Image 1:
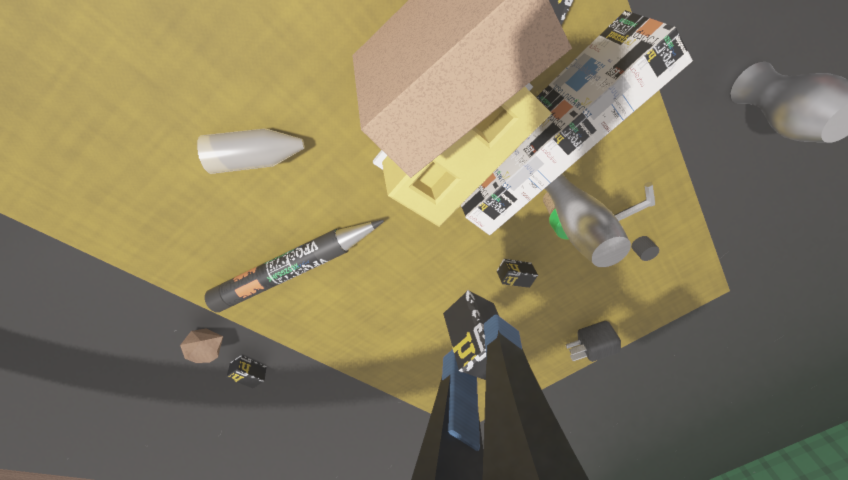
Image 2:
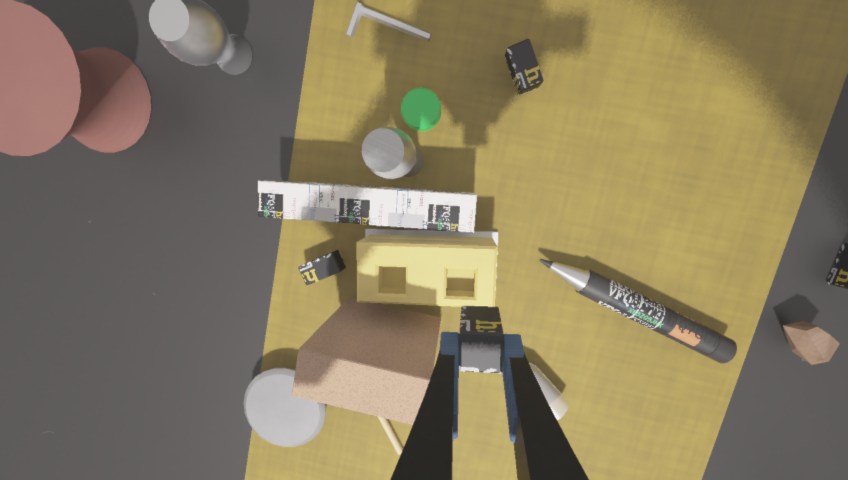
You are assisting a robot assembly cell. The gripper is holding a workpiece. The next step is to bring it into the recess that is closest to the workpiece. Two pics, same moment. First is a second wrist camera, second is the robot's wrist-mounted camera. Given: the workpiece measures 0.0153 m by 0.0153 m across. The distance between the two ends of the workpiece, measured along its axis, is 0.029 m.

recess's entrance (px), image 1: [434, 183]
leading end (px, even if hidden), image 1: [468, 306]
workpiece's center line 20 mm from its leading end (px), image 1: [481, 345]
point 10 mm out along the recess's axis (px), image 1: [438, 192]
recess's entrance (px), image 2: [460, 283]
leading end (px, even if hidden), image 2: [479, 322]
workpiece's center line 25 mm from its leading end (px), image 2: [480, 347]
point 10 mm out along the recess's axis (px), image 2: [460, 287]
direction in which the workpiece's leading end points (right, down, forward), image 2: [0.12, -0.16, 0.98]
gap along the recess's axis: 83 mm
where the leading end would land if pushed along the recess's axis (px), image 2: [473, 276]
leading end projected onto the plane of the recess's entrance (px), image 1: [431, 197]
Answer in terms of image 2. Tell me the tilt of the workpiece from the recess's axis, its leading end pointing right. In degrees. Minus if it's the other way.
1
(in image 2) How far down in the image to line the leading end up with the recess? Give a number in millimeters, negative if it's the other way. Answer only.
5
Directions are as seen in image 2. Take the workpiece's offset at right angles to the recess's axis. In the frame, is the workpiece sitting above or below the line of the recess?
Above
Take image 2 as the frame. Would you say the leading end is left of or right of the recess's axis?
right
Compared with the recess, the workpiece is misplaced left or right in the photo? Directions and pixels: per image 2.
Right
